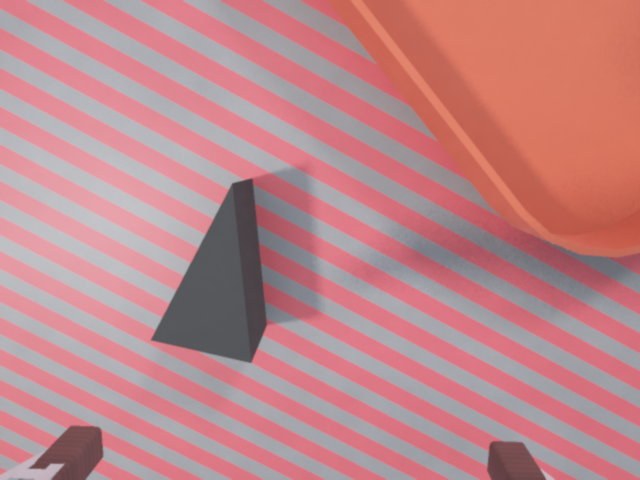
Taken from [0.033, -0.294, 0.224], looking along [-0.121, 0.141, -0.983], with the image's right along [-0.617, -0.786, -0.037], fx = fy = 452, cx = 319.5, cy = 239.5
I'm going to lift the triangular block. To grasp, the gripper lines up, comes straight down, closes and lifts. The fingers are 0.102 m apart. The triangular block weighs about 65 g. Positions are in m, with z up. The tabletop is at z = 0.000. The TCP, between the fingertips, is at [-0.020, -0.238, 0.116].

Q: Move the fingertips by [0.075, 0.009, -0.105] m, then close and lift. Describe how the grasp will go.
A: It's held firmly, and lifts cleanly.
